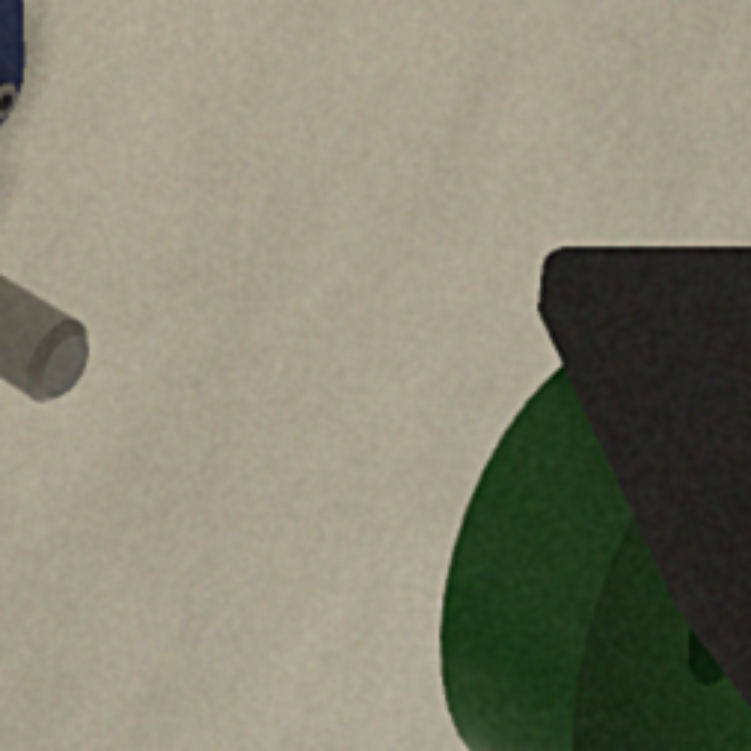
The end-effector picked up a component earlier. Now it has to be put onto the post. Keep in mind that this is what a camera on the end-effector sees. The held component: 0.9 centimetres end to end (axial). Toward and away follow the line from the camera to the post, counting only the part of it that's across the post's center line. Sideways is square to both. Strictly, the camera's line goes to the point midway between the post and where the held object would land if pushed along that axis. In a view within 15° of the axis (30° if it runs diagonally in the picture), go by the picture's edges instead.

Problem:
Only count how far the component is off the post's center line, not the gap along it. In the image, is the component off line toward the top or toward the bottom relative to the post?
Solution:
Toward the top
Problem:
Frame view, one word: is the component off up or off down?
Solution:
up
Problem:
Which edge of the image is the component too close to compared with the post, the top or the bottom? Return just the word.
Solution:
top
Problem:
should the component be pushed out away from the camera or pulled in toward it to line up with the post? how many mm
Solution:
pulled in toward the camera, 7 mm
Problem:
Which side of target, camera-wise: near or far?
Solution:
Far.
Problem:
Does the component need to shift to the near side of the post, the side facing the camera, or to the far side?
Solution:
near
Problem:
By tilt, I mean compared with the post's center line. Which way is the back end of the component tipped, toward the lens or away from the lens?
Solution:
Toward the lens
